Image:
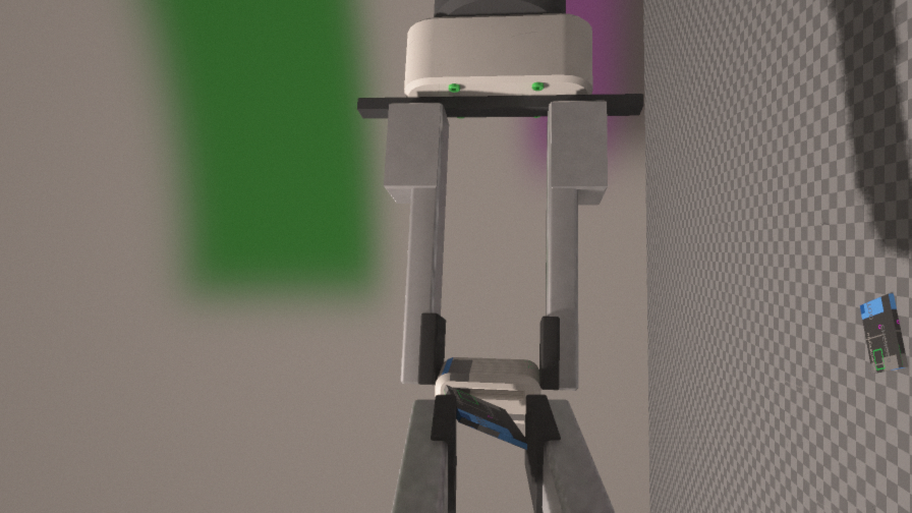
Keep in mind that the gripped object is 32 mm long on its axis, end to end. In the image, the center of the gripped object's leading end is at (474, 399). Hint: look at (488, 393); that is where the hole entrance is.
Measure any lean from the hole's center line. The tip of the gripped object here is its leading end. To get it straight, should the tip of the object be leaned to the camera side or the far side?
Lean it 8° to the camera side.
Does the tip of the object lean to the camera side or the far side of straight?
It leans to the far side, by 8°.
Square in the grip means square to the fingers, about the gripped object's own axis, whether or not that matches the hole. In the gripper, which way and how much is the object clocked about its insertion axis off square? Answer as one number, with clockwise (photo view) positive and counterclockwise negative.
26°
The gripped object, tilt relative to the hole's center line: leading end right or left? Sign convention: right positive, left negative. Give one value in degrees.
-15
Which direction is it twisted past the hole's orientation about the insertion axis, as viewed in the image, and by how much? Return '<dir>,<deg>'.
clockwise,26
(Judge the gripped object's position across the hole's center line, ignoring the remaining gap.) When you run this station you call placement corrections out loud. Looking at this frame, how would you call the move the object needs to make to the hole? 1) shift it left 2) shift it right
2
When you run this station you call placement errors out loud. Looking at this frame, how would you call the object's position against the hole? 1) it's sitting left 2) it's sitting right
1
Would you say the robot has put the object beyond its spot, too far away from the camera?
Yes
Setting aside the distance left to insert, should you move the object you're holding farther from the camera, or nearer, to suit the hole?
Nearer
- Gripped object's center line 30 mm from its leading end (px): (493, 431)
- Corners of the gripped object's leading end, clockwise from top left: (445, 384), (505, 409), (502, 414), (443, 389)
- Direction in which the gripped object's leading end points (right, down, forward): [-0.17, -0.08, 0.98]
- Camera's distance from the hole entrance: 21.7 cm
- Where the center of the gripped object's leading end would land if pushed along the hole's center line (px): (475, 394)
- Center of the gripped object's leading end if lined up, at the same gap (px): (488, 399)
